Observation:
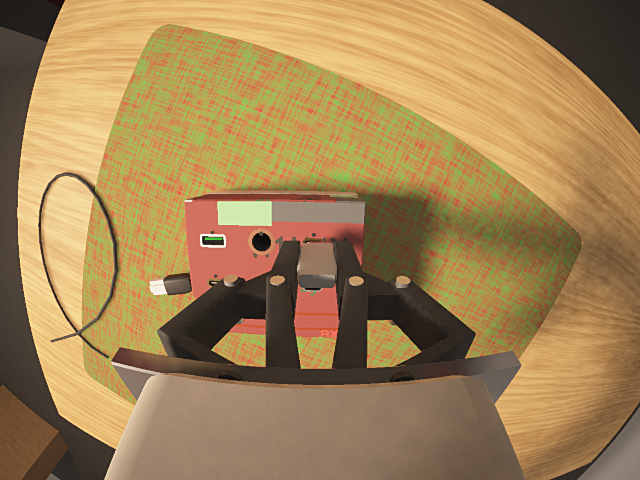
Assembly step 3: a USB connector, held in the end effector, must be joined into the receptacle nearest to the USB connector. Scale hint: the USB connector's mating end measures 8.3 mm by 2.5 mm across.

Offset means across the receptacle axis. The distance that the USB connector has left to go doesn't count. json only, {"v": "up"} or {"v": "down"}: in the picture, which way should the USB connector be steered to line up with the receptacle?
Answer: {"v": "down"}
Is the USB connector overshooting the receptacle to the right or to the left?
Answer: right
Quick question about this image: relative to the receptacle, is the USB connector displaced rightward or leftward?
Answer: It's displaced rightward.
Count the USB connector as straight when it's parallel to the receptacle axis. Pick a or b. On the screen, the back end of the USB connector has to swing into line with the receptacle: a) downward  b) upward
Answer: b
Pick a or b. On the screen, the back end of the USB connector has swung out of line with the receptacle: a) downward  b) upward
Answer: a
